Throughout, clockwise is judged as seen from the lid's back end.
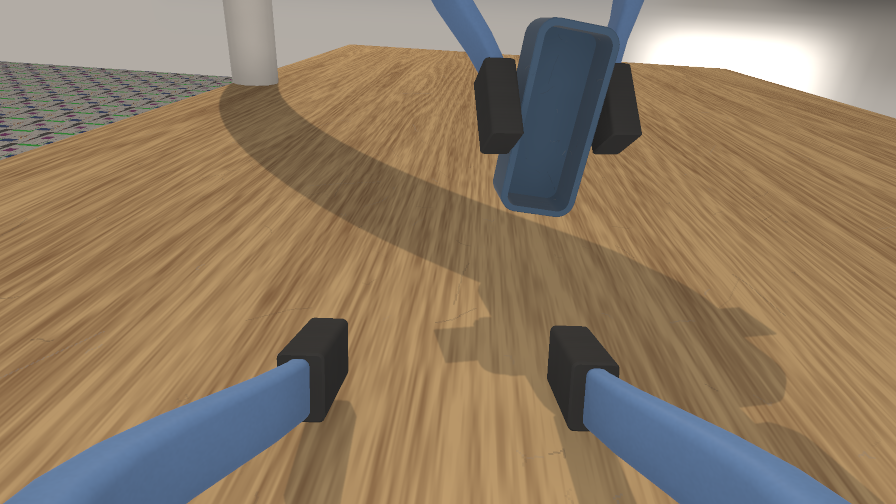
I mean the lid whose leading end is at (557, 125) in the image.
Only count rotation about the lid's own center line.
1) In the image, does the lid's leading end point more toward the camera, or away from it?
Toward

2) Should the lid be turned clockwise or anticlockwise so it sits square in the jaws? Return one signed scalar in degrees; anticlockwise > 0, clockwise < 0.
-7
